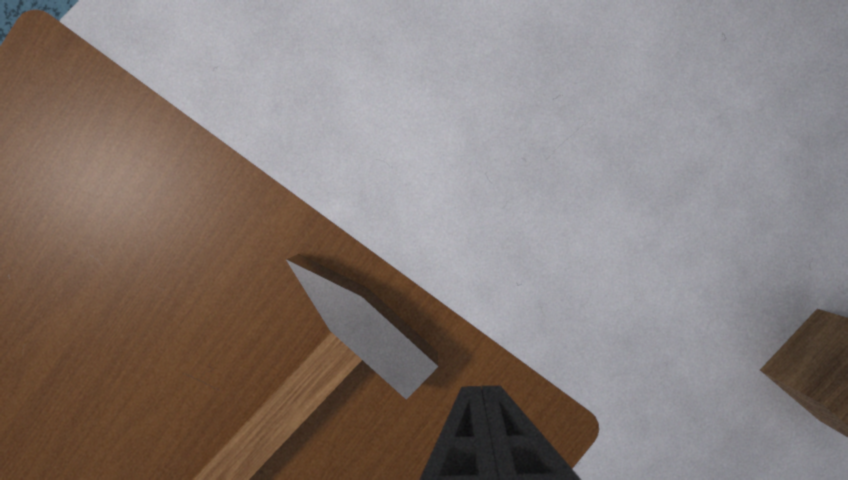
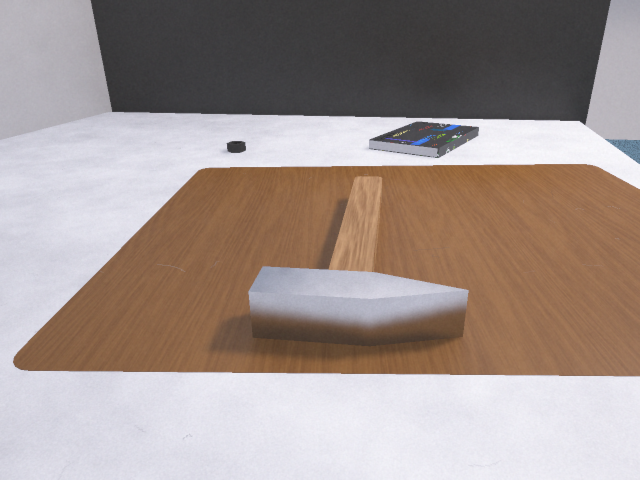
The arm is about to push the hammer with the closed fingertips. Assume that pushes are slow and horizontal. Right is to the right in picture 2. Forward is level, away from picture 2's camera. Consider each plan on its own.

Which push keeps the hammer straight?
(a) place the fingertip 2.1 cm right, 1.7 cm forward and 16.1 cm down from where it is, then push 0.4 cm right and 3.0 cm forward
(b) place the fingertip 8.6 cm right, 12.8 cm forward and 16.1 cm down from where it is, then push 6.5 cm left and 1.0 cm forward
(a)
